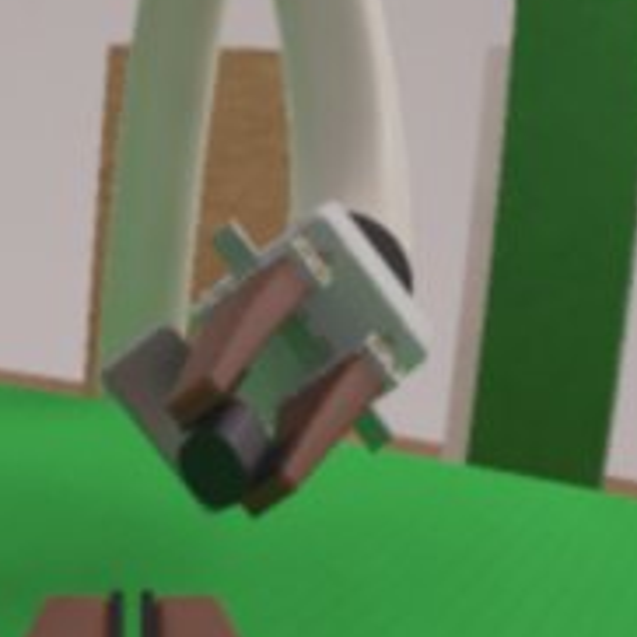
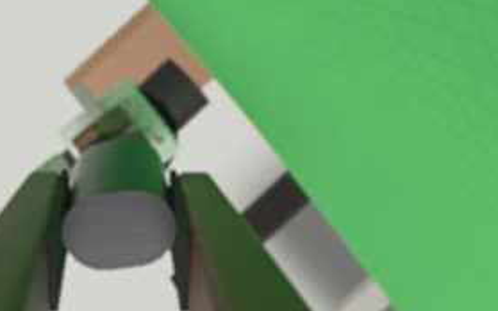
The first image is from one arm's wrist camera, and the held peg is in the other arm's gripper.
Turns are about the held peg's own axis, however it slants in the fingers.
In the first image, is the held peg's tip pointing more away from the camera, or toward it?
Toward

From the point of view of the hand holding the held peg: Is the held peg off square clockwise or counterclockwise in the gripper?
Counterclockwise

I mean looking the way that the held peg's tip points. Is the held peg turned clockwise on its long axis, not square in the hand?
No
